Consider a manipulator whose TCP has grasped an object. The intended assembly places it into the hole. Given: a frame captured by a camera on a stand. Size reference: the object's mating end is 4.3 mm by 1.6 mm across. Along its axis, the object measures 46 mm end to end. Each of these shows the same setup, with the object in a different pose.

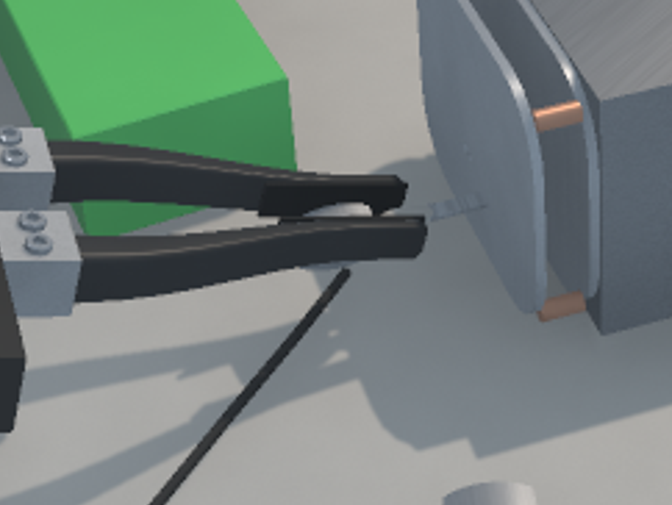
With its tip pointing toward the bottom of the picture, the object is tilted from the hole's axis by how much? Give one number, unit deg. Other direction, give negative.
0
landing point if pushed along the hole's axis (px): (495, 196)
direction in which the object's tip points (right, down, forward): [0.95, -0.20, 0.24]

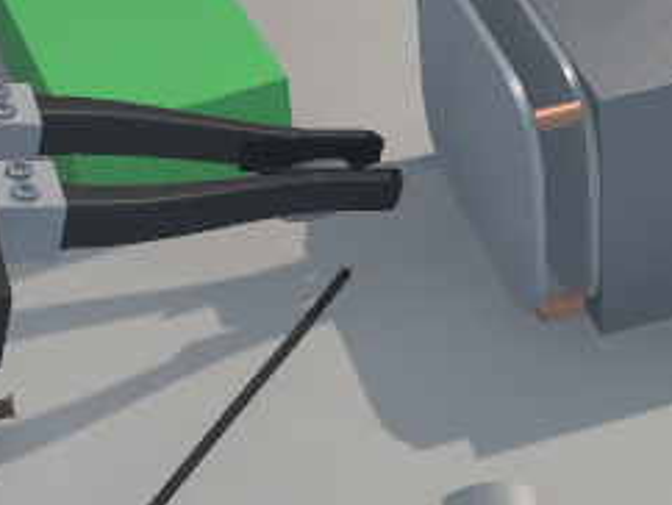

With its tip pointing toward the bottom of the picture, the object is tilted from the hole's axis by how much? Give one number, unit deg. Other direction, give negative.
0
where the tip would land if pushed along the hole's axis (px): (468, 152)
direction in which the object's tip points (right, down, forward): [0.95, -0.20, 0.24]

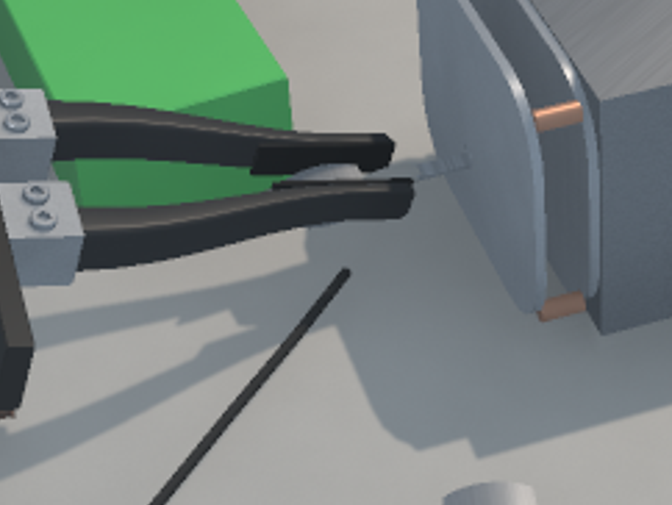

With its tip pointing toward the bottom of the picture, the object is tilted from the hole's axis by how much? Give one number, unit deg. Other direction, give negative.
0
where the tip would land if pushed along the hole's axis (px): (470, 159)
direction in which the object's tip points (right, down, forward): [0.95, -0.20, 0.24]

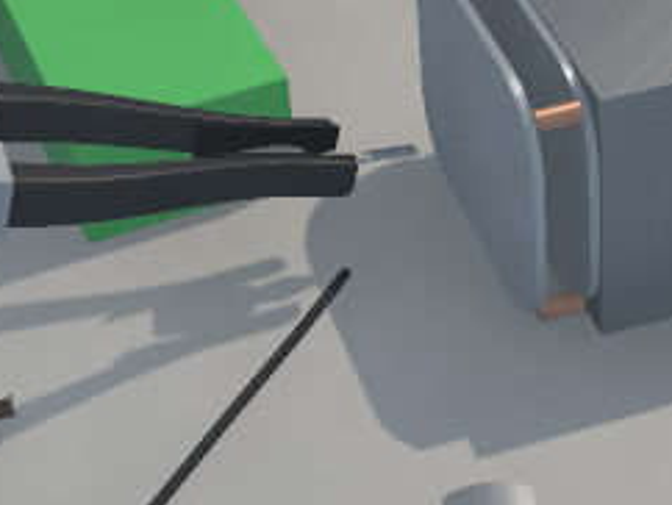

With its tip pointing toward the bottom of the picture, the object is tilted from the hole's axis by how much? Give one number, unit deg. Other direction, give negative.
+5
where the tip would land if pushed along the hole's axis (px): (463, 137)
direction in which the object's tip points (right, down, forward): [0.95, -0.10, 0.31]

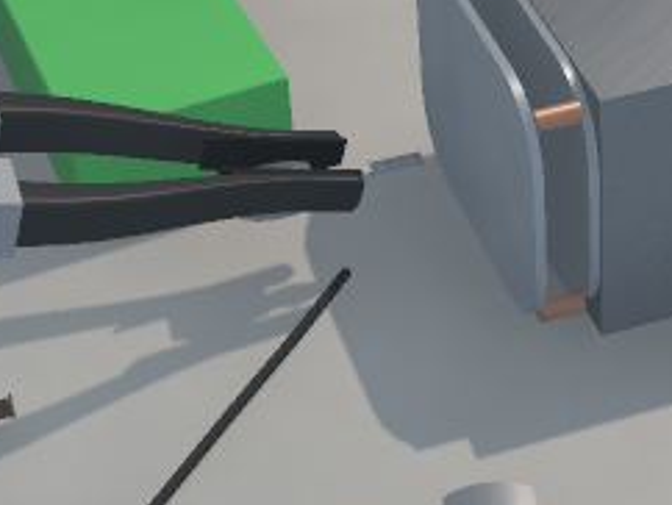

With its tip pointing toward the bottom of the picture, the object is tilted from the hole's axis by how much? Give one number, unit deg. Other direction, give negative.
+1
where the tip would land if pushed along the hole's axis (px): (468, 146)
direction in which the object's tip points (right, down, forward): [0.95, -0.18, 0.26]

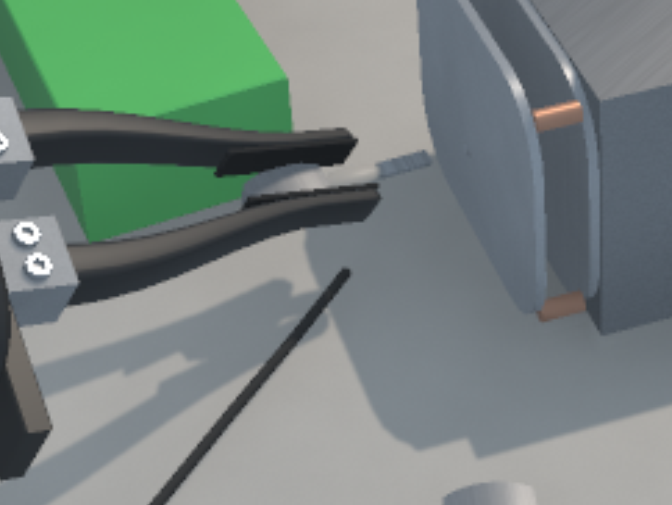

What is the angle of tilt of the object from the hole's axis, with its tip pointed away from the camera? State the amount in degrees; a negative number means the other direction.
+8

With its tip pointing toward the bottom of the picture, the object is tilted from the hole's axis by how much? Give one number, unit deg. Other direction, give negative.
-2
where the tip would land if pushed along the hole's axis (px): (469, 147)
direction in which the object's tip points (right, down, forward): [0.90, -0.20, 0.37]
